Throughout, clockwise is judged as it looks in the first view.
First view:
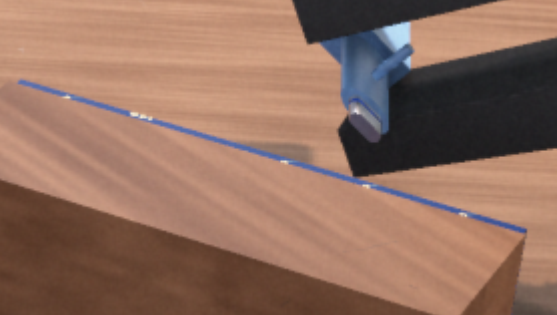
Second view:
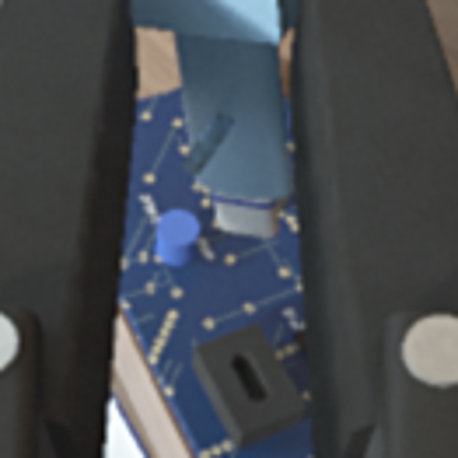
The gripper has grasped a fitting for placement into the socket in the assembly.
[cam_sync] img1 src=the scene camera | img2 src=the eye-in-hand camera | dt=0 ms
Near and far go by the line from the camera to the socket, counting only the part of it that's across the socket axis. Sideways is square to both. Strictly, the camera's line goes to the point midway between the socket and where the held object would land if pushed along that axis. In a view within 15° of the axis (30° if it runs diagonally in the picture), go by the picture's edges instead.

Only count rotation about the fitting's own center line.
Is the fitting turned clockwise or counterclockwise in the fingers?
Counterclockwise
